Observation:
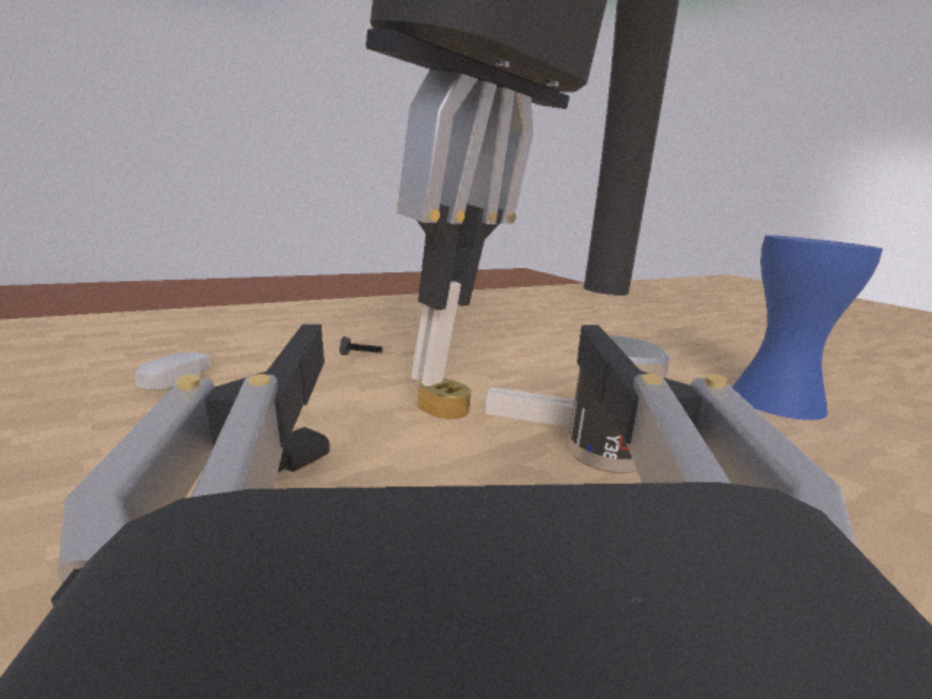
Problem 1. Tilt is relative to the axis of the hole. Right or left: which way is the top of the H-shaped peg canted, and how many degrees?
Right, 6 degrees
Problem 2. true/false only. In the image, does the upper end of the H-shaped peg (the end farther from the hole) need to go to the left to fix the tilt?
true
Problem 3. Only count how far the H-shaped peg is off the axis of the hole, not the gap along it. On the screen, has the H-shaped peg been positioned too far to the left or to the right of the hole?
It has been positioned too far to the left.
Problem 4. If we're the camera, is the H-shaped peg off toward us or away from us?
toward us
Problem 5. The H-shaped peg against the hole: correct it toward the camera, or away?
away
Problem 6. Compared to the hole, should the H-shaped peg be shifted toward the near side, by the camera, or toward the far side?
Toward the far side, 11.7 mm.
